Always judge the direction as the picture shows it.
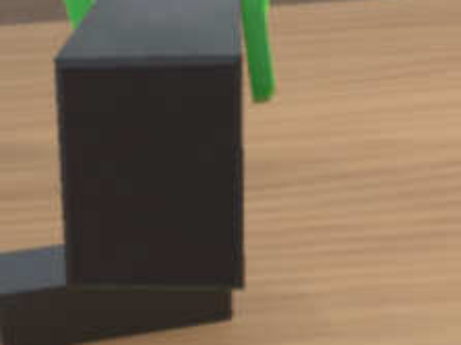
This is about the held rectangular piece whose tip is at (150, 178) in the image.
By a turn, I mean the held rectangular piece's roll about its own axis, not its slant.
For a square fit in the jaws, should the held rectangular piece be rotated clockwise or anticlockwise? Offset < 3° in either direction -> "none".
Anticlockwise
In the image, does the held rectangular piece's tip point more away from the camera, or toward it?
Toward
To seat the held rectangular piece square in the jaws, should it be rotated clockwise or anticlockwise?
Anticlockwise
